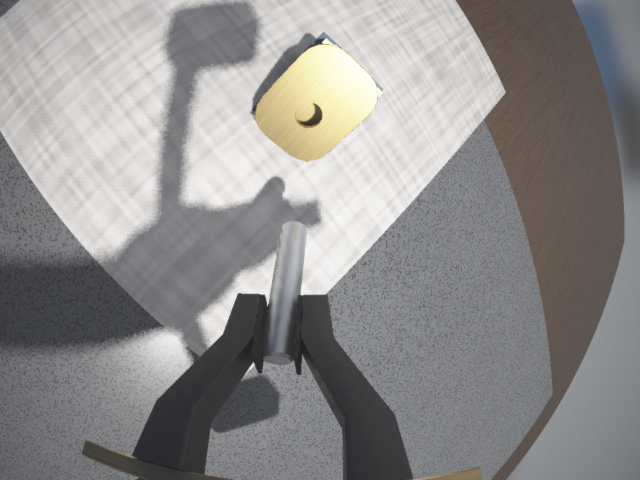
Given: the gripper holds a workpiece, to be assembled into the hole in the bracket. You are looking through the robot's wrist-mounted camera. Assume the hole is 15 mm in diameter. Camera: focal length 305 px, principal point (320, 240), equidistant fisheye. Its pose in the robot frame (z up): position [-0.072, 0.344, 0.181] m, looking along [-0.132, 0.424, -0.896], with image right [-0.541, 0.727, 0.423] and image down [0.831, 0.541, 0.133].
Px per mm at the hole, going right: 1.9
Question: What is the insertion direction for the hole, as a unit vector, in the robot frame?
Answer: [-0.63, 0.00, -0.78]
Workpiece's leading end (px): (294, 228)
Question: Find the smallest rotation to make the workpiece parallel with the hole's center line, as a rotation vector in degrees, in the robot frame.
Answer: [4, -9, -3]
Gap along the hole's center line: 46.4 mm
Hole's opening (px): (308, 115)
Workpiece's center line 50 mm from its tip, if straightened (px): (284, 314)
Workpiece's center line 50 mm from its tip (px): (281, 326)
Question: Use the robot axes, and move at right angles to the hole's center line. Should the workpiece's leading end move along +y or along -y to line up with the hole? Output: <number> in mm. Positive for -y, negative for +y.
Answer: 24.3
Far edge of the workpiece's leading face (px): (293, 235)
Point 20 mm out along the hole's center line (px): (306, 126)
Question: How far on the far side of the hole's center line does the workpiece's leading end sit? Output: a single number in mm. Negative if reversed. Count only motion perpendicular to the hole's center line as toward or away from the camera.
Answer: 41.7
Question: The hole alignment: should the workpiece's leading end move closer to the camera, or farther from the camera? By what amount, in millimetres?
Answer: Closer, 41.7 mm
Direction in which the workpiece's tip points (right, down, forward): [0.05, -0.75, 0.66]
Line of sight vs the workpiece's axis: 47 deg
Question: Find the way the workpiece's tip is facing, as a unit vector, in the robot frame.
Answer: [-0.74, -0.09, -0.67]
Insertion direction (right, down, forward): [0.01, -0.62, 0.78]
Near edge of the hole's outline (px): (310, 102)
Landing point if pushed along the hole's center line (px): (300, 182)
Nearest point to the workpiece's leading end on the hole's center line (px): (303, 145)
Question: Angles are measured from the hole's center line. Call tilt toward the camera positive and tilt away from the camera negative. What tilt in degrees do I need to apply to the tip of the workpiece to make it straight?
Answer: -11°
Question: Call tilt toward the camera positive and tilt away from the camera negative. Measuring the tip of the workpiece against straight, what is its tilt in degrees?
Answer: +11°
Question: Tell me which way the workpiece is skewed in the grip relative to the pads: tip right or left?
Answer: Right
